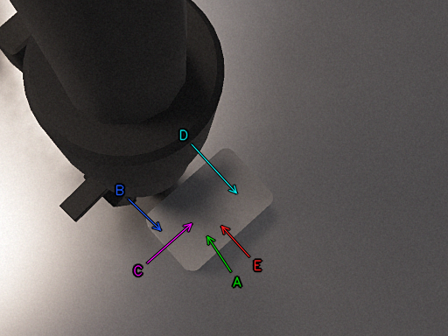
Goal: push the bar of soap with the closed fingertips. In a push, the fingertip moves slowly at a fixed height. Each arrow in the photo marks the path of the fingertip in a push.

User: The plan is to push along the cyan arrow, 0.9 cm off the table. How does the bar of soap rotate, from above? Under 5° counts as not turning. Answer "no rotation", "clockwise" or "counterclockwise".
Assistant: clockwise
